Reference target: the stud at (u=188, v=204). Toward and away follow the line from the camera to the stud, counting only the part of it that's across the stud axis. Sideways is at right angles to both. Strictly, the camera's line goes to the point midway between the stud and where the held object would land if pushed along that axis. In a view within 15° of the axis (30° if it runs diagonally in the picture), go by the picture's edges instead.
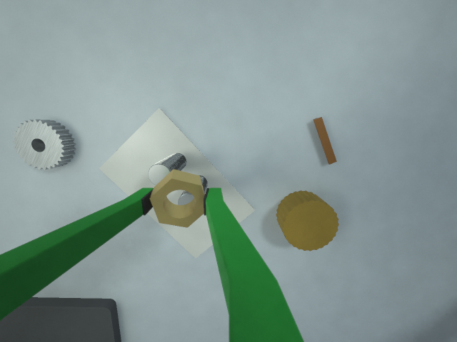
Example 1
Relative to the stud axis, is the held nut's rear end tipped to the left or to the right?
right

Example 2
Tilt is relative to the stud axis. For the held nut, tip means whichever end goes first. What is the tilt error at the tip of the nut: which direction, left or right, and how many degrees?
Left, 12.8°

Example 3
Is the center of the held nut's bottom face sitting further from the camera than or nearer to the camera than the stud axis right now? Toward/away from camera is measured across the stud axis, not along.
nearer

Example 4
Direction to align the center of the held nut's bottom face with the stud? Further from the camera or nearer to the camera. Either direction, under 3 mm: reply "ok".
further

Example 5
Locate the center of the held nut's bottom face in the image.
[180, 192]

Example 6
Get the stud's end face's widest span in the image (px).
22 px

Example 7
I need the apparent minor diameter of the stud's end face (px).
20 px

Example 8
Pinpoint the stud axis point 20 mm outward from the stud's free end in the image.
[183, 214]

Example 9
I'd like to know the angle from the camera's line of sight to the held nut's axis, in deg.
26.3°

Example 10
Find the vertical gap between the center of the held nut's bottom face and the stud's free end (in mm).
22.9 mm

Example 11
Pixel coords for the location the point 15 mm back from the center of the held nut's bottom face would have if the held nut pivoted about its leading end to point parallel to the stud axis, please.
[175, 200]

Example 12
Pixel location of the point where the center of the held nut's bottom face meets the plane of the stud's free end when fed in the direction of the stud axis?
[187, 183]
